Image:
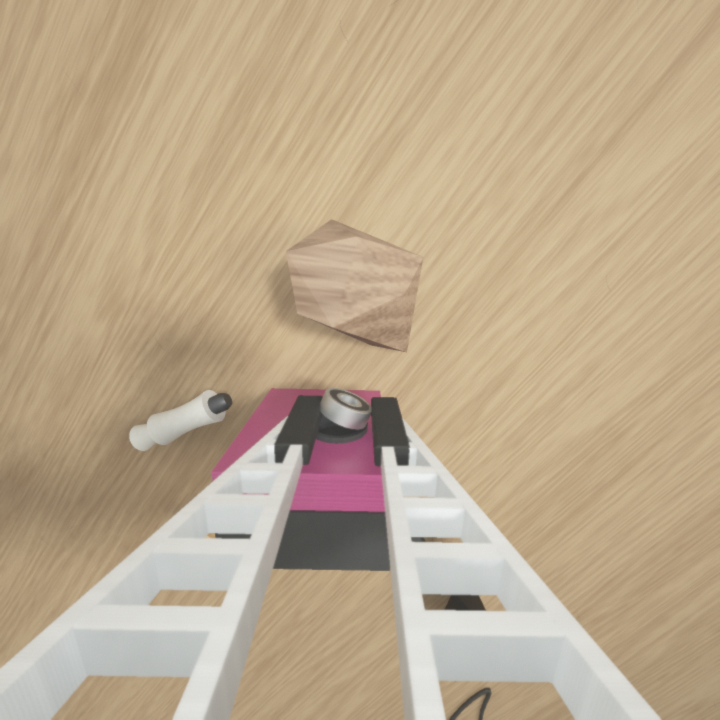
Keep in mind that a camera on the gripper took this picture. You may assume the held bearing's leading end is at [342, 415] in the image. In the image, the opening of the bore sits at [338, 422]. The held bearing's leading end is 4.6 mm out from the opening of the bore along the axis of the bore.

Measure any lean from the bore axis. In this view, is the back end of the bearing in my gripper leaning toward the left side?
No
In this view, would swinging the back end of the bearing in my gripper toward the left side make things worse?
No
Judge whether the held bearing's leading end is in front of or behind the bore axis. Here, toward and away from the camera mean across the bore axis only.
In front
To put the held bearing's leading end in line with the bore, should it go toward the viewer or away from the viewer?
Away
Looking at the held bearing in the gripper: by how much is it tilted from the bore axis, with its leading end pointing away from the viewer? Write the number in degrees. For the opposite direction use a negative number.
-3
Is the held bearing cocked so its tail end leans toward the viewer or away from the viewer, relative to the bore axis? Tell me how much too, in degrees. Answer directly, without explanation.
Away, 3°
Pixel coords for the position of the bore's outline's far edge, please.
[338, 411]
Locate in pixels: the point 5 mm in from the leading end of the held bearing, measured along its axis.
[347, 404]
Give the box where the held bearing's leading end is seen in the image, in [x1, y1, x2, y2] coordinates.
[319, 402, 365, 429]
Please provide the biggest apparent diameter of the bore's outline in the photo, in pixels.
51 px
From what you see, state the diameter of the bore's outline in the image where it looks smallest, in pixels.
24 px
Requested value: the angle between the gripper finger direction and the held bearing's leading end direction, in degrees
93°
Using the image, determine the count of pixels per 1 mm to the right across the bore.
2.4
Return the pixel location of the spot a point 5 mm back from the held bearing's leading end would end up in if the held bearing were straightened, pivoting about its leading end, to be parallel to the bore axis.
[342, 403]
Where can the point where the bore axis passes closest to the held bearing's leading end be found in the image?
[338, 412]
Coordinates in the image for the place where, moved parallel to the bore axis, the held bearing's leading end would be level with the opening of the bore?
[342, 425]
